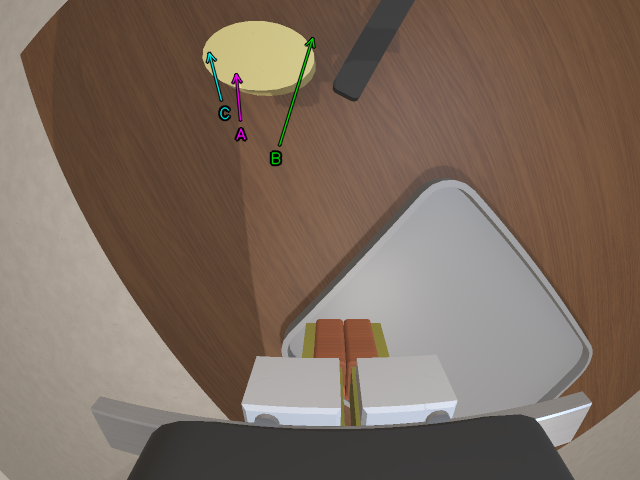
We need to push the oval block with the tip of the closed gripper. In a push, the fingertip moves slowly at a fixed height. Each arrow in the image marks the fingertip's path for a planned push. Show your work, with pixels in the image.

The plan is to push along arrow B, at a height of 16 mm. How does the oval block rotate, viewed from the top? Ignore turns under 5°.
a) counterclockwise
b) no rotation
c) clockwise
Center of mass: [259, 58]
Path: [279, 145] to [312, 38]
Looking along the push, its line passes 34 mm right of the center of mass.
Pushing on the right turns it counterclockwise.
Answer: a
